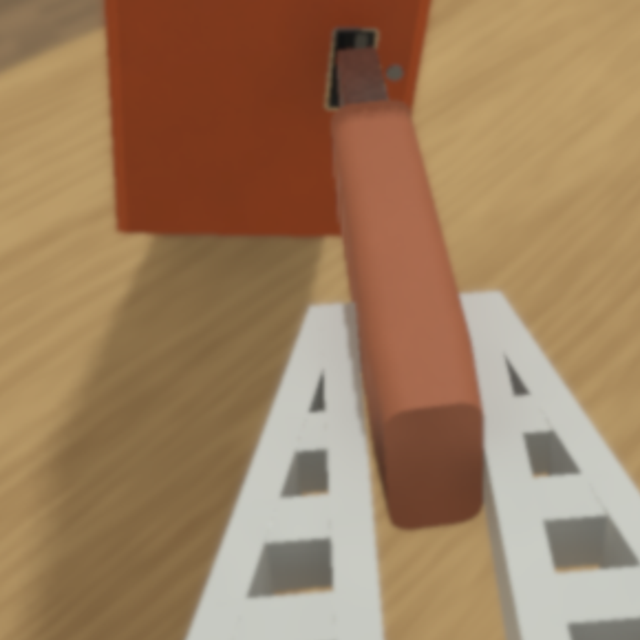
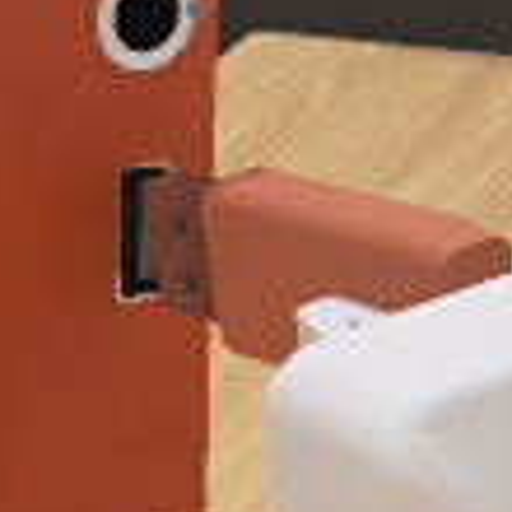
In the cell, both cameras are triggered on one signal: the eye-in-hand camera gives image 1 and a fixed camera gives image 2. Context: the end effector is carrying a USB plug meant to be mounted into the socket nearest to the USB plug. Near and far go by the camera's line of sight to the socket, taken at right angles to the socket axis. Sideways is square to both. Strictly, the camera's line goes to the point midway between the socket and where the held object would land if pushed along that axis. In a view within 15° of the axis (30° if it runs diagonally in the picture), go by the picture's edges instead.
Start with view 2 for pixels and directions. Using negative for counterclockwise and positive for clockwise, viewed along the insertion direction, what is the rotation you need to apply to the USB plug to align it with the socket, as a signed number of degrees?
+8°
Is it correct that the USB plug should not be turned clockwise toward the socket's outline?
No
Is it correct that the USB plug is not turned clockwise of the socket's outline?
Yes
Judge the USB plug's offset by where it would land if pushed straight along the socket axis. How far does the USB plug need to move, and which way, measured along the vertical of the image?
0.6 mm toward the bottom
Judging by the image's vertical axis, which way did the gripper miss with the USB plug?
Up
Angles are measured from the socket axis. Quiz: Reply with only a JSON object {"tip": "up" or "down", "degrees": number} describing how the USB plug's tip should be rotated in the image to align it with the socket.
{"tip": "up", "degrees": 6}
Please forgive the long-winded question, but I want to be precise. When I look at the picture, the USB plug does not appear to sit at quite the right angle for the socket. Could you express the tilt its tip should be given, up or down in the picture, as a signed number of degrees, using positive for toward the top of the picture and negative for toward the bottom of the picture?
+6°
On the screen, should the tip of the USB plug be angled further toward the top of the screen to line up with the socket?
Yes
